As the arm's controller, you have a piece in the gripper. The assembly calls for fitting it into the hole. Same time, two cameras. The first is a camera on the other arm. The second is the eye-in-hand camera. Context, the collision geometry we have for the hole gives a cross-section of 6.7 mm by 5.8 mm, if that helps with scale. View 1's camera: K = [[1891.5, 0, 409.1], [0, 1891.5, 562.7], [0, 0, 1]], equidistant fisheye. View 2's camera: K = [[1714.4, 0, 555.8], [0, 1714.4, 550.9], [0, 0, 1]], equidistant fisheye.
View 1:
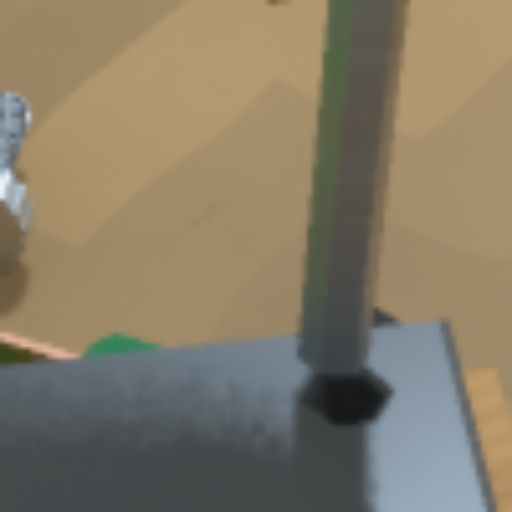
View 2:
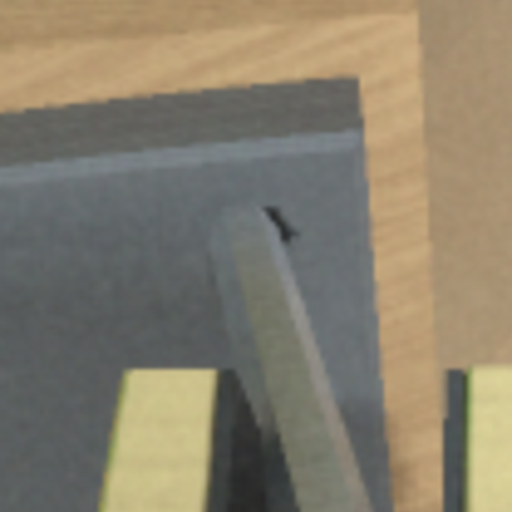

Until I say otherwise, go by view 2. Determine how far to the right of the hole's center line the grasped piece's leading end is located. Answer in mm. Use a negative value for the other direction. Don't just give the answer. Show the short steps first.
Tip at [242, 232], hole at [256, 241]
Gap along the axis ≈ 2.1 mm
Pushed straight in, it lands at [242, 220]
Its miss has a component of 14.3 px to the left
Scale that way ≈ 10.97 px/mm
Offset = 14.3 / 10.97 = 1.3 mm
Answer: -1.3
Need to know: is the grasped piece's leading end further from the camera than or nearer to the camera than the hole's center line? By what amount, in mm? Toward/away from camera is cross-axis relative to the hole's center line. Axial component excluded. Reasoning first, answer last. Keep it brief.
View 2: tip at [242, 232], hole at [256, 241]
View 1: tip at [332, 360], hole at [348, 395]
Let g be the gap along the axis, d the offset away from view 2's camera, and s the offset to the right in view 2
s ≈ -1.3 mm
In view 2 it looks -0.9 mm out along the axis: 0.49 g + 0.87 d + 0.01 s = -0.9
In view 1 it looks 3.0 mm out along the axis: 0.72 g - 0.69 d + 0.01 s = 3.0
Solving: g = 2.1 mm, d = -2.2 mm
Answer: nearer, 2.2 mm
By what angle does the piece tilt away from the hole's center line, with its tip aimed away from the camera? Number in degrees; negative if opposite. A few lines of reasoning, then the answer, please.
If it were straight, the piece would be seen about 29° from end-on
It's seen about 20° from end-on
Its rear end leans 29 - 20 = 9° nearer to the camera, so its tip points further from the camera
Answer: 9
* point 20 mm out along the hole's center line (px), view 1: [346, 215]
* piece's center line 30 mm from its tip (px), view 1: [364, 44]
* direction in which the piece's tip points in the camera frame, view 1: [-0.10, 0.77, 0.63]
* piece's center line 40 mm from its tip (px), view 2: [295, 424]
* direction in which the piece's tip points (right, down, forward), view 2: [-0.25, -0.50, 0.83]
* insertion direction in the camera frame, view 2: [-0.14, -0.63, 0.76]
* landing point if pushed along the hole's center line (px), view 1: [333, 378]
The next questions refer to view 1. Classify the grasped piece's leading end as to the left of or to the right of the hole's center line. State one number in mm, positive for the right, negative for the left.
-1.3
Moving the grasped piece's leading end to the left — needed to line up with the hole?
no
